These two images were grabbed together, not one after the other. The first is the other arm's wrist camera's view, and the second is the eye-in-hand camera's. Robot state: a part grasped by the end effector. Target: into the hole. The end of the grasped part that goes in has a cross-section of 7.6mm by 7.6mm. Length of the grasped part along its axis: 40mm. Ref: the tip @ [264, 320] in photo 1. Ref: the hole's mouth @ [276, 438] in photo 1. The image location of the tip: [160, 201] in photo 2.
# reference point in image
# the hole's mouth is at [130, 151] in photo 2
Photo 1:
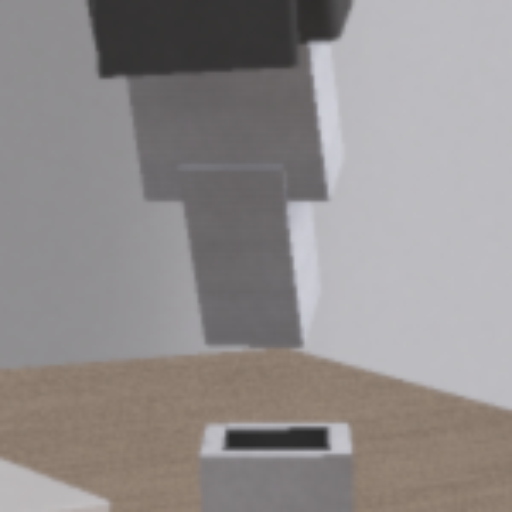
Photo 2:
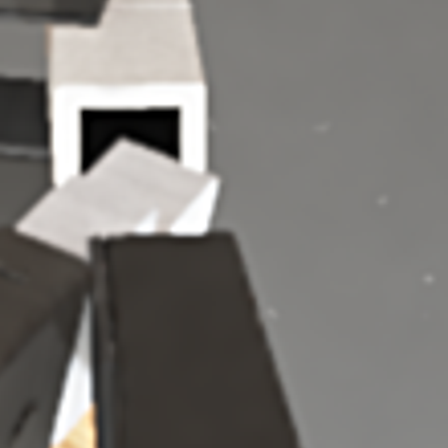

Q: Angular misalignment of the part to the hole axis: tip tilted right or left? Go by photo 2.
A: Right
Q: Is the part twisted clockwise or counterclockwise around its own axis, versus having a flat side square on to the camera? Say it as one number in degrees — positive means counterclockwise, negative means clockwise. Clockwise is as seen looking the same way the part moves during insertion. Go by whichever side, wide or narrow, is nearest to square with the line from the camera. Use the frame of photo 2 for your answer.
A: 25
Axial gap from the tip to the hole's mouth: 9 mm
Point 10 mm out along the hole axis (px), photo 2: [138, 219]
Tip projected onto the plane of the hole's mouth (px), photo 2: [151, 141]
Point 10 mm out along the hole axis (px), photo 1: [274, 309]
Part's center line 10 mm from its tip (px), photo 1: [249, 208]
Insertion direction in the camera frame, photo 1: [0.01, 0.99, 0.17]
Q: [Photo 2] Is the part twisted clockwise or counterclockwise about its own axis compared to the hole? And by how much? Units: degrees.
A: 12° clockwise
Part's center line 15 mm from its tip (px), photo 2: [80, 288]
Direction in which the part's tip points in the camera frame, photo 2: [0.43, -0.29, 0.85]
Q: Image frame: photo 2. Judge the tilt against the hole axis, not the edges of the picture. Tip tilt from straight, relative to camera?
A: 9° away from the camera.
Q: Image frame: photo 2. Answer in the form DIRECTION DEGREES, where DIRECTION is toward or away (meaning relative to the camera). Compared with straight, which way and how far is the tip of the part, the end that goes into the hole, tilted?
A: away 9
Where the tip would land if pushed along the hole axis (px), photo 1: [266, 434]
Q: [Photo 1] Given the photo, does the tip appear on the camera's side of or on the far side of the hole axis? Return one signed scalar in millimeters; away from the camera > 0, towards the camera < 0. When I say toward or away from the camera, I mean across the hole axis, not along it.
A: 2
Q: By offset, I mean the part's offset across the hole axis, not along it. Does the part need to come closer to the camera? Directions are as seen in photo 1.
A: Yes.
